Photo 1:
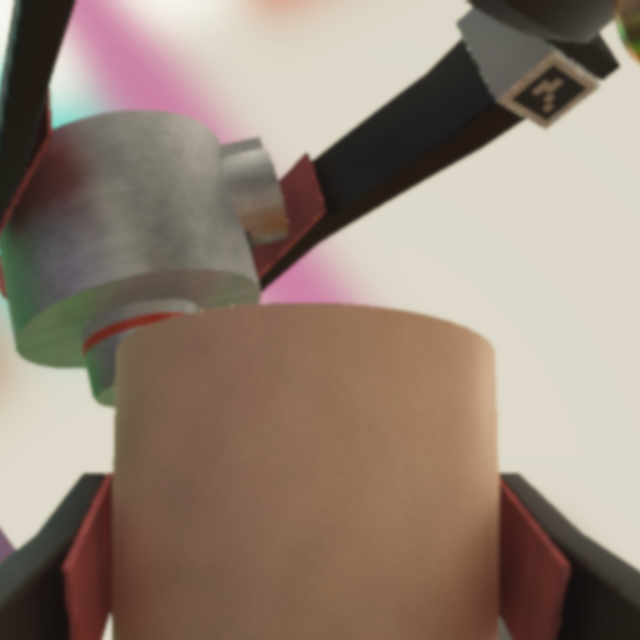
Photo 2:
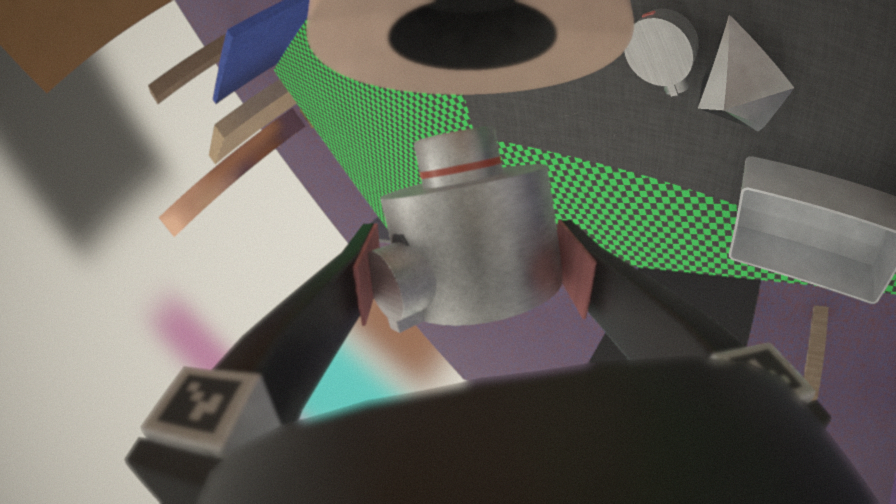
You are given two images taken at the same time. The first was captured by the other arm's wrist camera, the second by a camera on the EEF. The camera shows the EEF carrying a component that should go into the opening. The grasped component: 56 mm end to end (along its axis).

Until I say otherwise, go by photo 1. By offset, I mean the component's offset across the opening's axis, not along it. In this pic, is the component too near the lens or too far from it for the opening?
Too far
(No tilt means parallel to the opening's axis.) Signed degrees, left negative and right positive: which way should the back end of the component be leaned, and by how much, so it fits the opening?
+14°
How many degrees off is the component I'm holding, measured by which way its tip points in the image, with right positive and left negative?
14°
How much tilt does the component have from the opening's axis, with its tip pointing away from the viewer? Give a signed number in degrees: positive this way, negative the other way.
-3
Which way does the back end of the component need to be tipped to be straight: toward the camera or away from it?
The back end needs to be tipped toward the camera.
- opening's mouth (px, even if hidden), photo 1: (314, 356)
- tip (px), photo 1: (154, 388)
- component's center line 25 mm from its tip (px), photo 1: (131, 289)
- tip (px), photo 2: (453, 133)
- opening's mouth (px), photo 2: (472, 40)
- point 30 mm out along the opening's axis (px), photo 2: (477, 194)
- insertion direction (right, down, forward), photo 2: [-0.02, -1.00, -0.09]
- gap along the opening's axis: 0.5 cm
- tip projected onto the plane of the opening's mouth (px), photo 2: (453, 119)
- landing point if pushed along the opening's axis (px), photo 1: (153, 411)
